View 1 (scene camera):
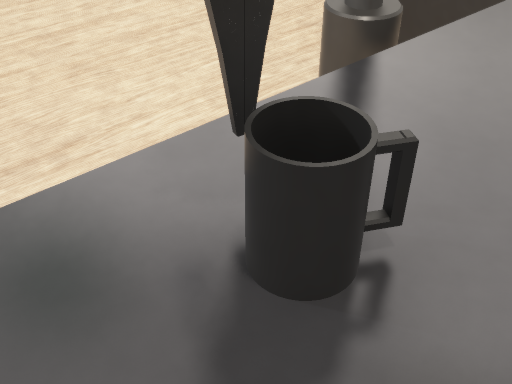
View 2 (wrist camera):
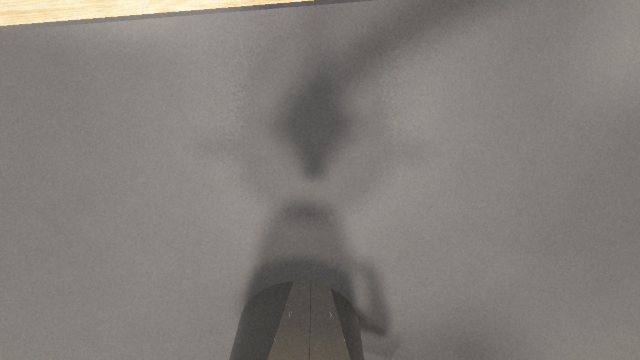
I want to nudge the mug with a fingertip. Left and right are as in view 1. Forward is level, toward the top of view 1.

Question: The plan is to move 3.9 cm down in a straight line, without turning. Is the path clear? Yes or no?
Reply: Yes
